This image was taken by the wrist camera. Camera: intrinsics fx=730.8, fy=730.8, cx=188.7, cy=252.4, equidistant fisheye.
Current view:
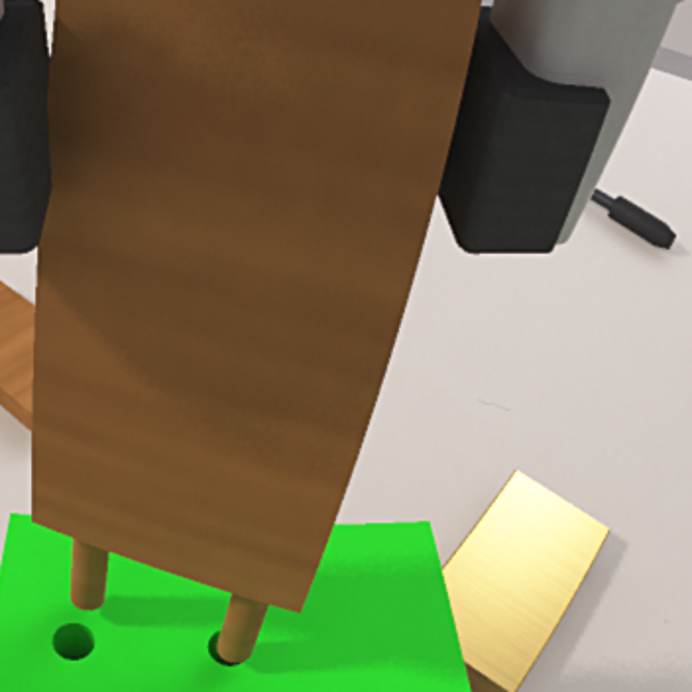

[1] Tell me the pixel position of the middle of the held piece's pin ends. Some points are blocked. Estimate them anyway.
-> [159, 626]

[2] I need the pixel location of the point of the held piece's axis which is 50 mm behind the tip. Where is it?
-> [228, 239]

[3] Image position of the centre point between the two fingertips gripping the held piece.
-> [247, 196]

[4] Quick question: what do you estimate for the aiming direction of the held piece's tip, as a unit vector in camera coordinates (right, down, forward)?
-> [-0.13, 0.90, 0.42]

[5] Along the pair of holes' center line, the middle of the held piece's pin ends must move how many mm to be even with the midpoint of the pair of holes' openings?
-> 1.8 mm

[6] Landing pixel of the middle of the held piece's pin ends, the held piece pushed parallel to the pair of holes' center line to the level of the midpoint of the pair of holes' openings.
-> [158, 633]

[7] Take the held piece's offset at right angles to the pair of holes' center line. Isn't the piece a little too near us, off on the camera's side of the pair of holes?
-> No

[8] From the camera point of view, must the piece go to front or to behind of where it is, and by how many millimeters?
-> To front, 1.8 mm

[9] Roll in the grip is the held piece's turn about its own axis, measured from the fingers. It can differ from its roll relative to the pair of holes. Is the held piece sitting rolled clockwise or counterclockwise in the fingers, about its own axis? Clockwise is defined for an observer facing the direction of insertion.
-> clockwise

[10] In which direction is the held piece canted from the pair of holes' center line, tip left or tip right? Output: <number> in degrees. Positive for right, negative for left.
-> -4

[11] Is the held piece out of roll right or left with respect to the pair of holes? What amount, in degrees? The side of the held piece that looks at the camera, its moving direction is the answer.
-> left, 20 degrees

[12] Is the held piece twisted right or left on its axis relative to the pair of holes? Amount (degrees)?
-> left, 20 degrees

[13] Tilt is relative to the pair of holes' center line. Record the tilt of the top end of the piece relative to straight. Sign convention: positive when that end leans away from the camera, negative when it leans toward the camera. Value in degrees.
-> 10°

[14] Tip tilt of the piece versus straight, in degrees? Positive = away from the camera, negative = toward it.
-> -10°

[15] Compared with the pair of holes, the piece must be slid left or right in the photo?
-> Left

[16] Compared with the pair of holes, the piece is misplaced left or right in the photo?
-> Right

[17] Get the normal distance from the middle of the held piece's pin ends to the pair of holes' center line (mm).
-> 2.0 mm

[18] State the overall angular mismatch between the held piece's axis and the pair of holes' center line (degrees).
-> 11 degrees
